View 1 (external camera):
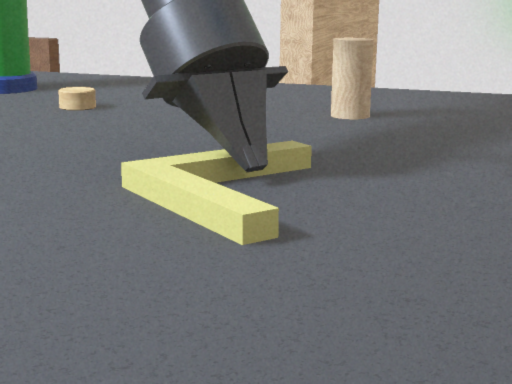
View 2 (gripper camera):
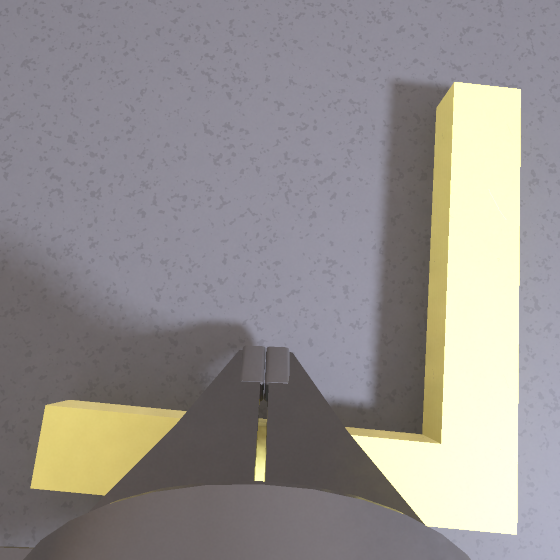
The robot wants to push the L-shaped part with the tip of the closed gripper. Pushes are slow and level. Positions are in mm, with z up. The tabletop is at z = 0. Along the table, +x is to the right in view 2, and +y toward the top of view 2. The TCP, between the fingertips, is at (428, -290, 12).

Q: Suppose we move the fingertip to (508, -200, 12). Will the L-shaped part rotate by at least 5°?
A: Yes.
